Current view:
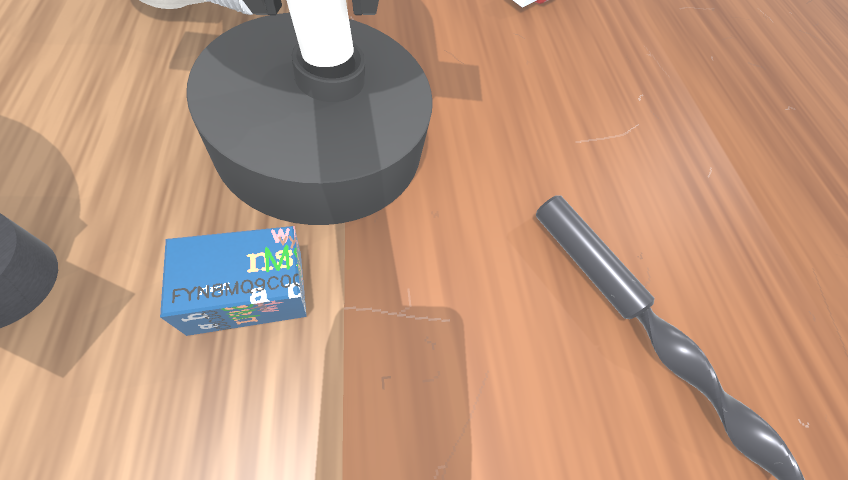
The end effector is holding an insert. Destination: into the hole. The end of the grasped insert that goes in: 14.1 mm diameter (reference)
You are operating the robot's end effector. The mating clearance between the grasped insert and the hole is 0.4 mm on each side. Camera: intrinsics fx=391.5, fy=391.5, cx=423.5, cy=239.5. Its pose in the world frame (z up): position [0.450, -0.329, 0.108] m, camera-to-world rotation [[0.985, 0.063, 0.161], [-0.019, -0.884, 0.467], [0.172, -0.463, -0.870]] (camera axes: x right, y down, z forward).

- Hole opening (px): (329, 56)
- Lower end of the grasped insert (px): (327, 51)
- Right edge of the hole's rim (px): (355, 57)
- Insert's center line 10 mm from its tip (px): (319, 14)
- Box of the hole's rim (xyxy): [302, 39, 355, 74]
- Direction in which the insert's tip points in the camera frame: [-0.01, 0.52, 0.85]
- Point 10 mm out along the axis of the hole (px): (327, 23)
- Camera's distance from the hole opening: 12.8 cm
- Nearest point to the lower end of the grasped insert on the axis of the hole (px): (328, 43)
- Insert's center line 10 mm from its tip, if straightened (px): (326, 16)
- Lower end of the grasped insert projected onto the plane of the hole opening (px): (328, 64)
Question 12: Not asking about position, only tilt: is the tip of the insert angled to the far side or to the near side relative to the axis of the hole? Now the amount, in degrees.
Near side, 5 degrees
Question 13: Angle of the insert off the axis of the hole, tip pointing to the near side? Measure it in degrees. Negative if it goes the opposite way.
+5
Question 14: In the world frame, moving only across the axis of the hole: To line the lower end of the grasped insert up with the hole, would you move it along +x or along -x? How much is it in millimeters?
-x, 0.1 mm
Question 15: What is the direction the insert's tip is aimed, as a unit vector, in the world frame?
[0.17, -0.07, -0.98]
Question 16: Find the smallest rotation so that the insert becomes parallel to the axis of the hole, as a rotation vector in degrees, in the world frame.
[4, 10, 0]
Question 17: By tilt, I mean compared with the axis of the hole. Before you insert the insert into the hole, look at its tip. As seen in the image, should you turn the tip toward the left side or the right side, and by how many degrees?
The left side, 9 degrees
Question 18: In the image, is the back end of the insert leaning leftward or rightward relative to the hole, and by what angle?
Leftward, 9°
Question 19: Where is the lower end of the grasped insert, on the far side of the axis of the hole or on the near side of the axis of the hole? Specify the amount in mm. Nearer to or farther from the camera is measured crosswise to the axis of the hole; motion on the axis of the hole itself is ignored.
Near side, 3.4 mm
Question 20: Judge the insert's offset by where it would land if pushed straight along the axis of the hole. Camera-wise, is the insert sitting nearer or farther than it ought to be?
nearer
